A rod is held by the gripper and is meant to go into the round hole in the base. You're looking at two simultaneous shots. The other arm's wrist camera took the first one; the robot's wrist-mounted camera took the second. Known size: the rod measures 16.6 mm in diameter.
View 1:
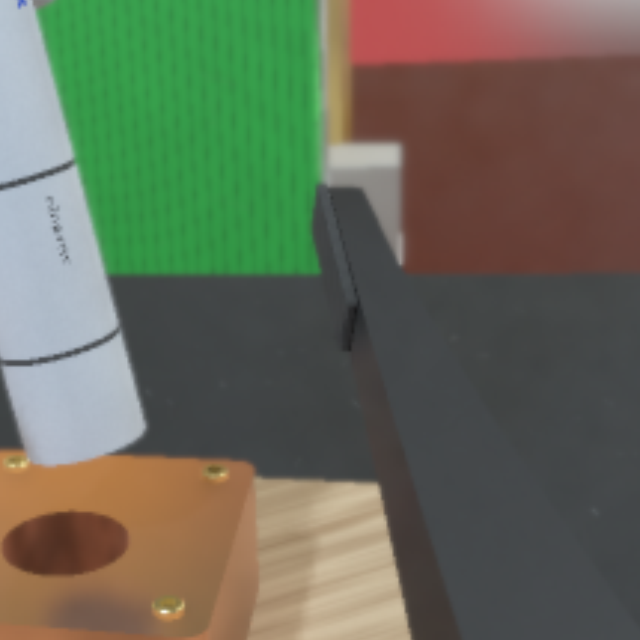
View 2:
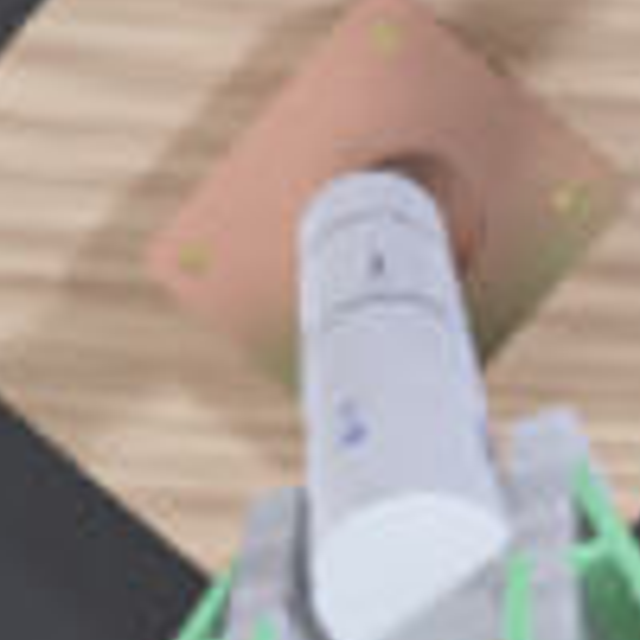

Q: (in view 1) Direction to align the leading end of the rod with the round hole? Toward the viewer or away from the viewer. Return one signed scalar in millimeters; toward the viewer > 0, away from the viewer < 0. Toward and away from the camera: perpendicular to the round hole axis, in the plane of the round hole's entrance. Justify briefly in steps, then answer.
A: Leading end at (86, 441), round hole at (65, 542)
Gap along the axis ≈ 14.1 mm
Pushed straight in, it lands at (93, 533)
Its miss has a component of 6.7 px away from the viewer
Scale that way ≈ 3.6 px/mm
Offset = 6.7 / 3.6 = 1.9 mm
Final answer: 1.9
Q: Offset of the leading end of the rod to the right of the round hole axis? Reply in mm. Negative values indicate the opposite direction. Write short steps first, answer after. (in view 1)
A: Leading end at (86, 441), round hole at (65, 542)
Gap along the axis ≈ 14.1 mm
Pushed straight in, it lands at (93, 533)
Its miss has a component of 29.0 px to the right
Scale that way ≈ 7.24 px/mm
Offset = 29.0 / 7.24 = 4.0 mm
Final answer: 4.0
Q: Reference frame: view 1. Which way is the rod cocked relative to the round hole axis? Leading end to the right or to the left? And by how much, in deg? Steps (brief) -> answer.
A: Leading end at (86, 441)
30 mm back along its center line: (28, 230)
If it were straight, that would be at (69, 231)
The difference has a component of 40.6 px to the left
At about 7.64 px/mm, that's 40.6 / 7.64 = 5.3 mm
Its back end leans asin(5.3 / 30) = 10° that way, so its leading end points to the right
Final answer: right, 10 degrees
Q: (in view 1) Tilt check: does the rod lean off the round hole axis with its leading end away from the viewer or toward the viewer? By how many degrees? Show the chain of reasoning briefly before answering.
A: If it were straight, the rod would be seen about 64° from end-on
It's seen about 73° from end-on
Its back end leans 73 - 64 = 9° away from the viewer, so its leading end points toward the viewer
Final answer: toward, 9 degrees
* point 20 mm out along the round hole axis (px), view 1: (53, 409)
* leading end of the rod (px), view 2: (371, 239)
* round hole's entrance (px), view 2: (414, 221)
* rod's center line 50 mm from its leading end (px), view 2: (397, 431)
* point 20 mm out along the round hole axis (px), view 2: (407, 246)
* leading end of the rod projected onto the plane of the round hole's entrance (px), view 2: (378, 221)
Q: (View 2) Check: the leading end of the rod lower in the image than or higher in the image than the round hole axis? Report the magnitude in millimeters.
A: 0.0 mm
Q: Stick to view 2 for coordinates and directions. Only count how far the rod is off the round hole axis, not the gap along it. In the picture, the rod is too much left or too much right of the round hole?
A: Too much left
